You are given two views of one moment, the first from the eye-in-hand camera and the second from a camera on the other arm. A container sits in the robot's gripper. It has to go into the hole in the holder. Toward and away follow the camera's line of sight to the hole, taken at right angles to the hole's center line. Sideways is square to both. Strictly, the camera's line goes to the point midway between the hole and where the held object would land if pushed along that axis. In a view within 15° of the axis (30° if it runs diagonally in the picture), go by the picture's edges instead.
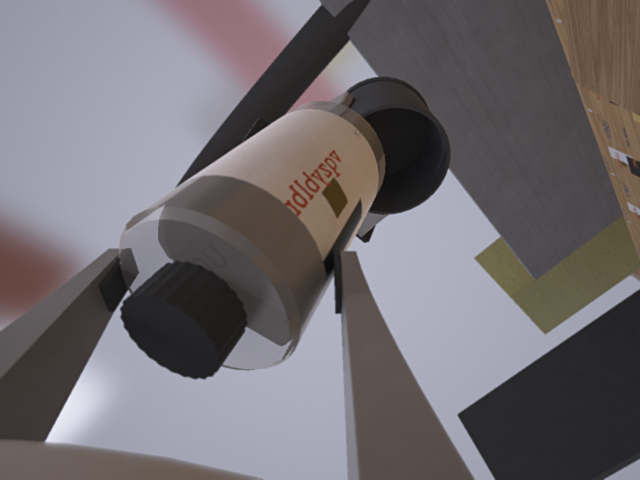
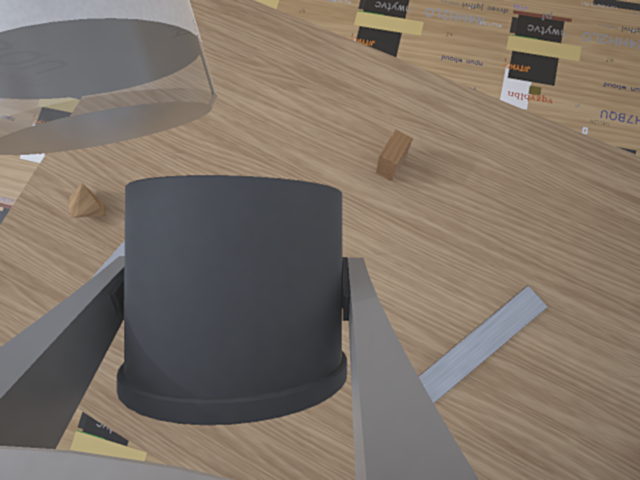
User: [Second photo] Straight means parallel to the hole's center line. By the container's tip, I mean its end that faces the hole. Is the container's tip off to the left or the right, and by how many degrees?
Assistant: The right, 18.2°

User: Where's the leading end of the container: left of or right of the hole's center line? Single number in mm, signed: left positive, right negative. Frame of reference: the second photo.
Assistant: 30.0

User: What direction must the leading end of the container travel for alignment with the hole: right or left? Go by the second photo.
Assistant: right

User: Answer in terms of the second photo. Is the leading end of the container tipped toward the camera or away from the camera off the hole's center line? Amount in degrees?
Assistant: away, 7.9 degrees

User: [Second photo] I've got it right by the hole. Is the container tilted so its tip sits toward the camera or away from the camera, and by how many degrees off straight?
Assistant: Tip away from the camera, 7.9°

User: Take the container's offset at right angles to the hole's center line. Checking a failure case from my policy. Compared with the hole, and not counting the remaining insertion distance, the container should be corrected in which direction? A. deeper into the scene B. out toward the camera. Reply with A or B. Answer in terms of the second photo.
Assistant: A

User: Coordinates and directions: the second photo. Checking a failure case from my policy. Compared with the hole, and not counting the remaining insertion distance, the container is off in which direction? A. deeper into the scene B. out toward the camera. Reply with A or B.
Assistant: B

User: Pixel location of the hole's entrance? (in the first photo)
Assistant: [390, 164]

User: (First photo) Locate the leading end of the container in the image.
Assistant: [327, 160]

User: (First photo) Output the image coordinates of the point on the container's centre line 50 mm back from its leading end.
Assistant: [277, 217]

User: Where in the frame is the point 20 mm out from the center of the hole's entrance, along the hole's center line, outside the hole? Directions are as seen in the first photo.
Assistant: [397, 183]

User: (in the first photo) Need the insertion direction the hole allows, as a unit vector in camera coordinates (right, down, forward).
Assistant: [0.01, -0.56, 0.83]

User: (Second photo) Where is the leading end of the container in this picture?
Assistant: [111, 130]

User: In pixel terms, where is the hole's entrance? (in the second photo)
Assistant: [239, 192]

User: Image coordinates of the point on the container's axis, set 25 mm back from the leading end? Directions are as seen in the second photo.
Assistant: [69, 13]

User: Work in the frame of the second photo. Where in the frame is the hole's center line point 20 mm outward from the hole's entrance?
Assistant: [240, 117]

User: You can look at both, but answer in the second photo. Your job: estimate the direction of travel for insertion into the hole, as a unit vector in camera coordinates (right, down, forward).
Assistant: [0.00, 1.00, 0.00]

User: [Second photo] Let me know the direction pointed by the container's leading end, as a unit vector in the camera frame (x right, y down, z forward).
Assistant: [0.24, 0.94, 0.23]

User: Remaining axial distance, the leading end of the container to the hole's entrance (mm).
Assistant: 12.4 mm

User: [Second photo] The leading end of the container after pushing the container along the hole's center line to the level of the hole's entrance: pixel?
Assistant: [111, 183]

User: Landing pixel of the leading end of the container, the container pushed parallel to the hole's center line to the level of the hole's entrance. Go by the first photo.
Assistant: [327, 150]

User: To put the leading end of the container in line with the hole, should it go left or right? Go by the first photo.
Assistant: right

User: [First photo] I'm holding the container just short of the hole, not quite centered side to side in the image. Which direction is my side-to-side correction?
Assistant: Rightward.
